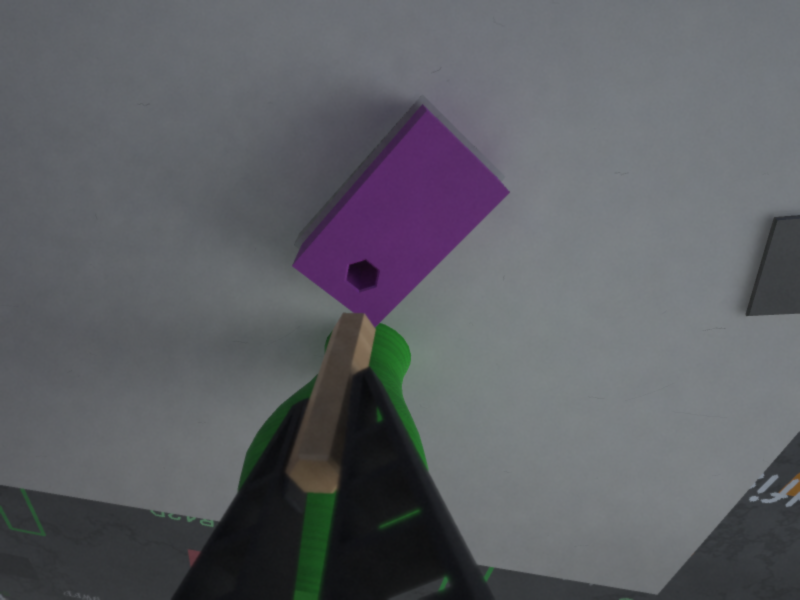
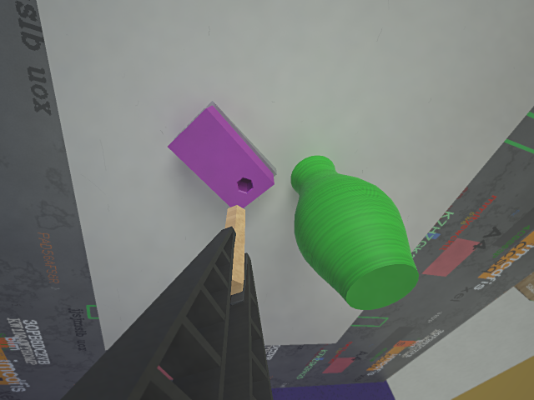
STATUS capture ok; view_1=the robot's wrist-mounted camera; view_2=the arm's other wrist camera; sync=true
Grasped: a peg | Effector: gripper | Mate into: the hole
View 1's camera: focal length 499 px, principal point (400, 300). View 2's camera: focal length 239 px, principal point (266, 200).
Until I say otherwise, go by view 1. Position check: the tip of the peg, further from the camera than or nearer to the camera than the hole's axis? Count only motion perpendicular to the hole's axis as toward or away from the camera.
Nearer
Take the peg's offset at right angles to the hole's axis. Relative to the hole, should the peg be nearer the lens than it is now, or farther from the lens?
Farther
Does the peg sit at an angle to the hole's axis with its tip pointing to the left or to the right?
Right
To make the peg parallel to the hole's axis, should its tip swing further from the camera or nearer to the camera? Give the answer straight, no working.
Further
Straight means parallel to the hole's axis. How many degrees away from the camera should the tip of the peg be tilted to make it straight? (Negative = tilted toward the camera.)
4°
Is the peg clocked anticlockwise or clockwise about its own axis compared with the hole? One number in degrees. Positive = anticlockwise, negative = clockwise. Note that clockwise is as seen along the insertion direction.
-18
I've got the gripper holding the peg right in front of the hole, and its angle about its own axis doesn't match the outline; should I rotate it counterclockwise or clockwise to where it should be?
Rotate it 18° counterclockwise.
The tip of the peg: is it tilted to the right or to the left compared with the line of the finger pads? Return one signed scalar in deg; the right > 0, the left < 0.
+6
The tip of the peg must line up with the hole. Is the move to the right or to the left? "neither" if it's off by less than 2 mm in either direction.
neither
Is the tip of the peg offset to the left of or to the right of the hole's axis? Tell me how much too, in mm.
Left, 0.3 mm
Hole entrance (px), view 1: (362, 275)
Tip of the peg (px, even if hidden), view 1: (354, 327)
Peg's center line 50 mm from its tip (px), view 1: (318, 464)
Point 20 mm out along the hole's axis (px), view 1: (359, 300)
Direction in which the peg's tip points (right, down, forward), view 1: [0.07, -0.49, 0.87]
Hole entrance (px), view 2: (244, 185)
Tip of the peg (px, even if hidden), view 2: (236, 212)
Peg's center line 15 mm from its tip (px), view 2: (235, 228)
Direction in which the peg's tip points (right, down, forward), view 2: [-0.06, -0.53, 0.85]
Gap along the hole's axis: 42.0 mm
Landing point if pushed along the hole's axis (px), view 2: (241, 185)
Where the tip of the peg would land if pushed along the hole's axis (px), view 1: (361, 269)
